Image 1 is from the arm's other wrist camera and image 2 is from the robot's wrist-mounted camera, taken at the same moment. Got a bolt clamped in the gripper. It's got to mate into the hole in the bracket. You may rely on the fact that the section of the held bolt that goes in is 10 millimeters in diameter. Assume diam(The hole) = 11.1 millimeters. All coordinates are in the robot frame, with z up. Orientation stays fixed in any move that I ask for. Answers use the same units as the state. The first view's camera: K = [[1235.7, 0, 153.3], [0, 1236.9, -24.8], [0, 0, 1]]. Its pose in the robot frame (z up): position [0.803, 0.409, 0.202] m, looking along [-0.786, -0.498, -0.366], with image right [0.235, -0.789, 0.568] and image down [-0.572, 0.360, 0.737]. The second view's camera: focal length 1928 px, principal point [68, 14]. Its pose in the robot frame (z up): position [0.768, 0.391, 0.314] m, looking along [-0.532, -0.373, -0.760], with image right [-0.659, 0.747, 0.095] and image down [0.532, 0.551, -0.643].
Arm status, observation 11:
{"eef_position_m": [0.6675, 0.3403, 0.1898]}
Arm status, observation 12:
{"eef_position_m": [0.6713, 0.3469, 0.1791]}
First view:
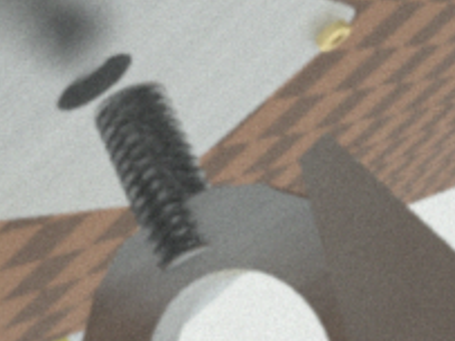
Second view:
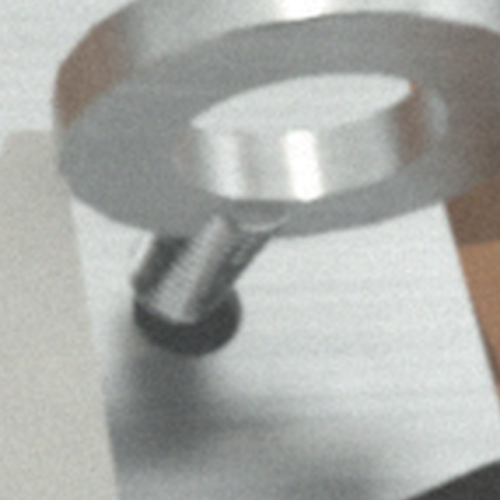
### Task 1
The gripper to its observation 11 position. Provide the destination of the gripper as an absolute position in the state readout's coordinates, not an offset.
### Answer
[0.6675, 0.3403, 0.1898]

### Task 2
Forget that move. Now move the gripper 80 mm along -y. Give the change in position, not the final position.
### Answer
[0.0000, -0.0800, 0.0000]

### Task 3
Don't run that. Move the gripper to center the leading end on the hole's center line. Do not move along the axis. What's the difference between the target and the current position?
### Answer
[-0.0008, 0.0019, 0.0000]
